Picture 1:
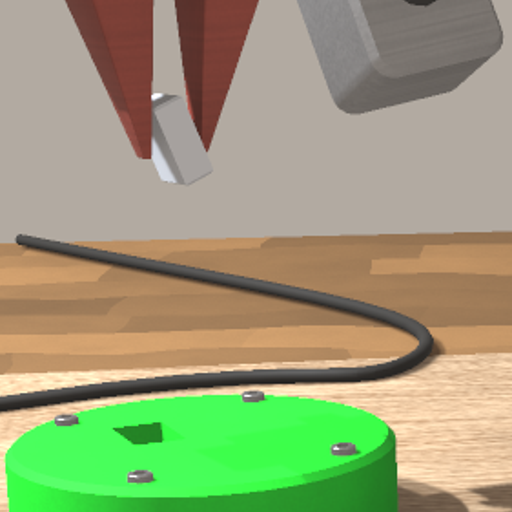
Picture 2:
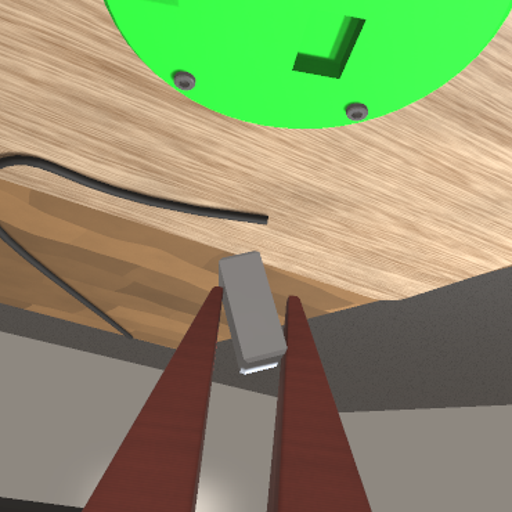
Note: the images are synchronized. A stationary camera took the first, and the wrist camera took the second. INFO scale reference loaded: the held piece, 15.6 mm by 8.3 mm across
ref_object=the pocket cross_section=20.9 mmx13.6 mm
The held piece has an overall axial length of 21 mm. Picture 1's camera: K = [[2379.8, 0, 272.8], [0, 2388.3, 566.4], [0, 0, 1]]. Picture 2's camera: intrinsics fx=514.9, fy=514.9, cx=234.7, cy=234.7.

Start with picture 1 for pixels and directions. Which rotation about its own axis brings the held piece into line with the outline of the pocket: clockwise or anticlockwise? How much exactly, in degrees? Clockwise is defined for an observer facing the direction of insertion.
Clockwise, 5°

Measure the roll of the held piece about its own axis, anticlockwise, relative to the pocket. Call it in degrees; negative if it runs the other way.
5

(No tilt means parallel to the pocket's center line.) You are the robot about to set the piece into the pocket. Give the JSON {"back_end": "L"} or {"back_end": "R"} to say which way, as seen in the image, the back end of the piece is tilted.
{"back_end": "L"}

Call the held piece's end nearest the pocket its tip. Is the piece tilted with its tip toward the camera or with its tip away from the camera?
It's tilted 6° with its tip away from the camera.

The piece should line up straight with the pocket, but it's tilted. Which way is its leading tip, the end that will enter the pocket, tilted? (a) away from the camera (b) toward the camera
a

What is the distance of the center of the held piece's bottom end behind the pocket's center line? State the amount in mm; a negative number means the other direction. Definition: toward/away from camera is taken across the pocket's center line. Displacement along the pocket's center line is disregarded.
8.4

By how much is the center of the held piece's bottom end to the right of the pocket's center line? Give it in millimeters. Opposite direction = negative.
13.9
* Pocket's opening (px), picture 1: [148, 433]
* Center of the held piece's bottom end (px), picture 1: [188, 177]
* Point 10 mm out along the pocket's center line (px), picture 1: [145, 395]
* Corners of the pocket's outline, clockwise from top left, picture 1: [111, 428], [161, 421], [186, 438], [134, 445]
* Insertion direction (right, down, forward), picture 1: [0.04, 0.96, 0.29]
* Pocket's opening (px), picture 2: [326, 46]
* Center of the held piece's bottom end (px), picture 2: [236, 266]
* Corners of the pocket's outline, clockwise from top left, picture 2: [311, 8], [366, 19], [339, 79], [291, 70]
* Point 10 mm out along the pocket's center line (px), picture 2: [325, 75]
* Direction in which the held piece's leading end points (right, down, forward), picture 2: [-0.24, -0.89, 0.38]
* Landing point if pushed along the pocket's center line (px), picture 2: [264, 46]
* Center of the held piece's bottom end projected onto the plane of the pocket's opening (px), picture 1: [201, 422]
